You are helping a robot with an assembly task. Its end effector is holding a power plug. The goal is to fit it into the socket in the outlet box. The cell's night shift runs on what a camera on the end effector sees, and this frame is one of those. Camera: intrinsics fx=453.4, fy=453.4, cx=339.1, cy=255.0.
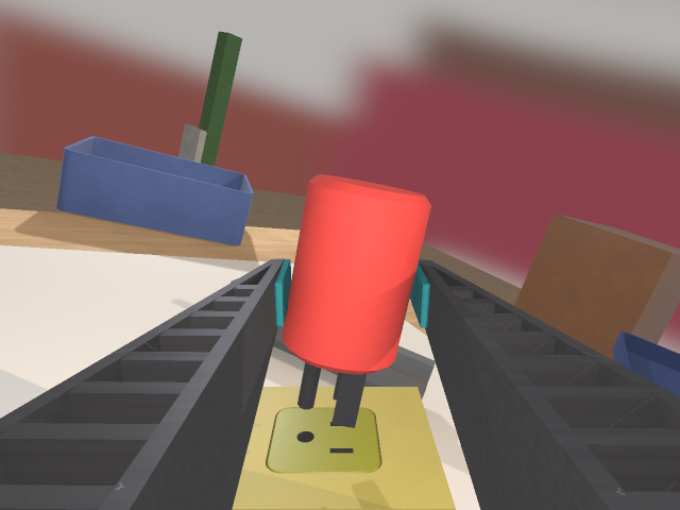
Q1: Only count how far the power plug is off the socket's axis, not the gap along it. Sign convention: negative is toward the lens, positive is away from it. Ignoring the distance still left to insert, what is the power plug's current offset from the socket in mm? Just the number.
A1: -6
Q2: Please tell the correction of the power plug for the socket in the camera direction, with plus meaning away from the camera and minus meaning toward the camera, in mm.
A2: +6 mm
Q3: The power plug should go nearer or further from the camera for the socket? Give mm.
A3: Further, 6 mm.
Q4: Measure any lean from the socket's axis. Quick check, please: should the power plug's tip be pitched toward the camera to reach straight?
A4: No
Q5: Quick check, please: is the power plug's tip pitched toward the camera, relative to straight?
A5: Yes
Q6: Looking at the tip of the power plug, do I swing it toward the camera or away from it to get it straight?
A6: Away
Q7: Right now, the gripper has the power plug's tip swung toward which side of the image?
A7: Left
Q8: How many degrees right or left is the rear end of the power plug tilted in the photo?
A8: 11° right.
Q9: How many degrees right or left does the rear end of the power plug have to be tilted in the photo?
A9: 11° left.
